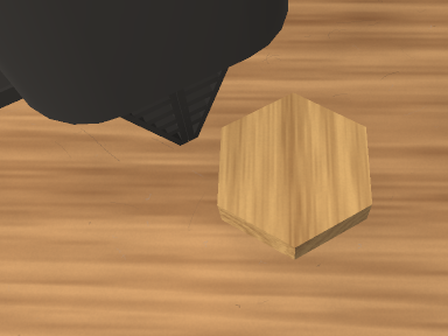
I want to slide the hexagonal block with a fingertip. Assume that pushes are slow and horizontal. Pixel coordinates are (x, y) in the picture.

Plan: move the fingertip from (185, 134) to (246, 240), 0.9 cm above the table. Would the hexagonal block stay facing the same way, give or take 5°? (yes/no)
no
